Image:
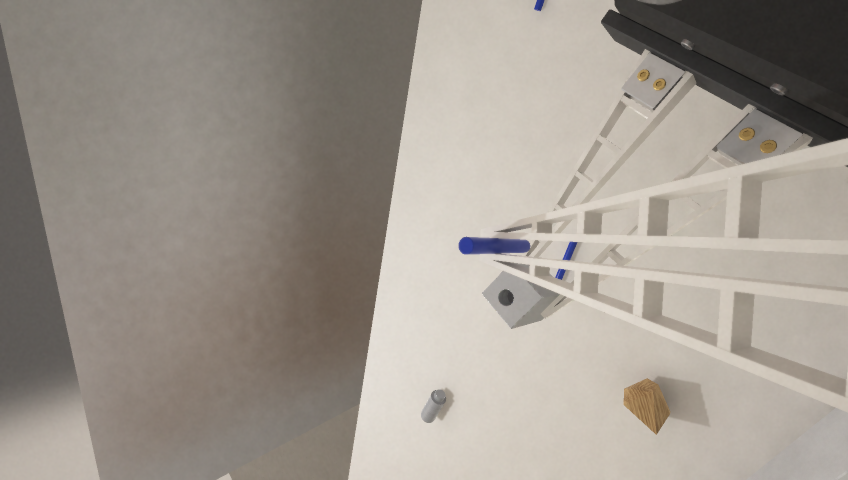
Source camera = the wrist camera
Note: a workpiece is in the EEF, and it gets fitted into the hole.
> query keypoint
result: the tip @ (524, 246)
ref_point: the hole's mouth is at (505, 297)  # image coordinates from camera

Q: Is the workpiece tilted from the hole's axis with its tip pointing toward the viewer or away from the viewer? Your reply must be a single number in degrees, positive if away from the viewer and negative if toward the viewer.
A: -0.2
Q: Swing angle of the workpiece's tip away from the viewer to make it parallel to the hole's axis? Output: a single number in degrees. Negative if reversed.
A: 0.2
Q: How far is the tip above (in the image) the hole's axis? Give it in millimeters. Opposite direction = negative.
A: 24
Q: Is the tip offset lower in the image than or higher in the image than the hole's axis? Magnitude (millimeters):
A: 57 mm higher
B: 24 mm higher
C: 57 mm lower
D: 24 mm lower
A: B
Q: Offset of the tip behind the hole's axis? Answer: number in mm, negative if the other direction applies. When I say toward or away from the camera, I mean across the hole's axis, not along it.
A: -12
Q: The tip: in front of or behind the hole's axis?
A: in front
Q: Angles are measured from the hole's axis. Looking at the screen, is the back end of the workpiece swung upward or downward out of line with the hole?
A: downward
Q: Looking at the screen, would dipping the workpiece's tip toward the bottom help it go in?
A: Yes
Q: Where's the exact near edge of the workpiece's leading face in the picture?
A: (530, 245)
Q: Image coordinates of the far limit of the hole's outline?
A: (498, 297)
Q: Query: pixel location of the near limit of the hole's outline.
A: (513, 298)
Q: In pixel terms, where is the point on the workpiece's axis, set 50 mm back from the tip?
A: (469, 245)
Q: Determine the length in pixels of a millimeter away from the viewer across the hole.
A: 1.9
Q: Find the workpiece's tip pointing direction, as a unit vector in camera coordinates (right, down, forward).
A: [0.58, 0.01, 0.81]
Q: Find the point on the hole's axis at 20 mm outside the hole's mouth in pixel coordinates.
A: (487, 299)
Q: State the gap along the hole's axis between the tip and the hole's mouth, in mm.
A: 8 mm
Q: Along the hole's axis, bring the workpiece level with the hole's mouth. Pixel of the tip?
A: (530, 247)
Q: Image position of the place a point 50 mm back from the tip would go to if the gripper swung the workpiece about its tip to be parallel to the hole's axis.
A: (470, 235)
